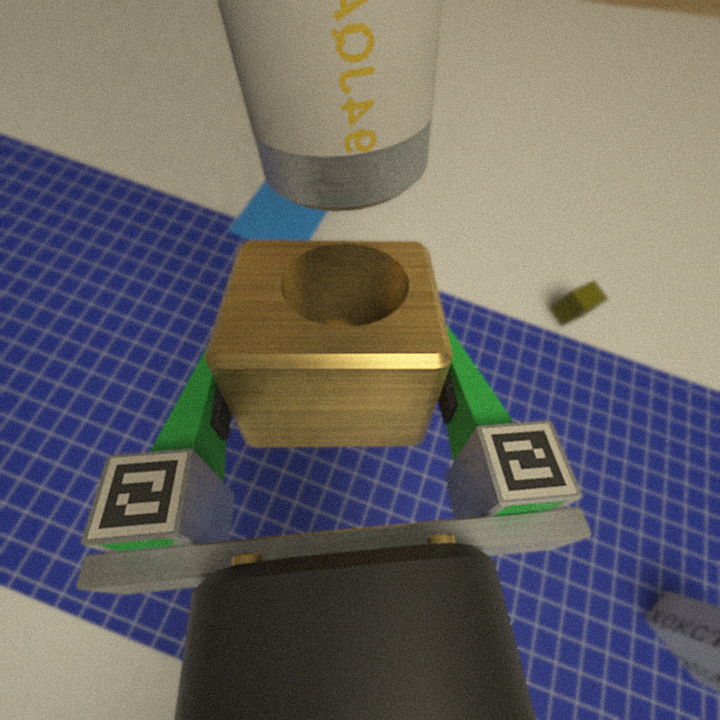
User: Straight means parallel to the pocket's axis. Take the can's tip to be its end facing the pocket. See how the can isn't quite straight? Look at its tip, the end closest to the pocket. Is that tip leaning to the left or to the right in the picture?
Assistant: Right
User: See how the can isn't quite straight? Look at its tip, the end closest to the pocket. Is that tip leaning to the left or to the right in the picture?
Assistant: Right
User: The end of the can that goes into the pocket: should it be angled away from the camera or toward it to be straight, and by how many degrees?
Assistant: Toward the camera, 3°
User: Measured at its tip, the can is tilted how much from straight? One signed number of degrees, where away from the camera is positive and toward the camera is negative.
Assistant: +3°
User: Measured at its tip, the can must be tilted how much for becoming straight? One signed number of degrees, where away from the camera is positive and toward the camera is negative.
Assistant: -3°
